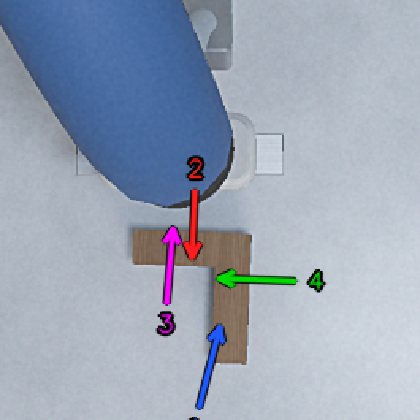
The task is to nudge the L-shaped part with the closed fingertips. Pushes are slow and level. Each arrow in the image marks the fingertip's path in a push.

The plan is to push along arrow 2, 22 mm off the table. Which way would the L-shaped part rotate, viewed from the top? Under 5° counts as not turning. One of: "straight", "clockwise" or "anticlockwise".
anticlockwise
